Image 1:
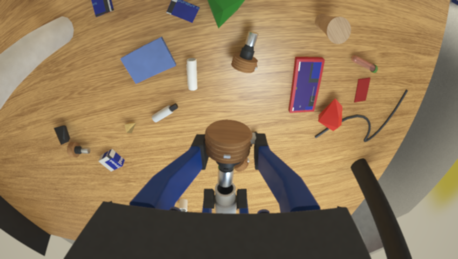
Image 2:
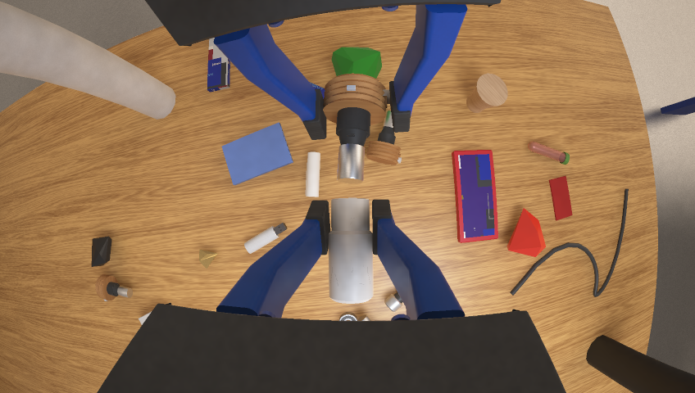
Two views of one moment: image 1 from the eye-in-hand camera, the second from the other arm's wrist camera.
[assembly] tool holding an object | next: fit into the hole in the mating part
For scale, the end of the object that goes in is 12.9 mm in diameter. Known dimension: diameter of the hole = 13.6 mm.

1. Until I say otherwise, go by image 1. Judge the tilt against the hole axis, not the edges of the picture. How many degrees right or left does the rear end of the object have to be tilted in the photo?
3.7° left.

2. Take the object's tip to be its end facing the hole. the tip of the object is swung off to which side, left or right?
left

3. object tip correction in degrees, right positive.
3.7

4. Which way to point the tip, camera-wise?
Away from the camera.

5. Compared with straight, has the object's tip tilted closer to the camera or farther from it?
Closer to the camera.

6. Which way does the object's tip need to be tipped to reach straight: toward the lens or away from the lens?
Away from the lens, by 5.2°.
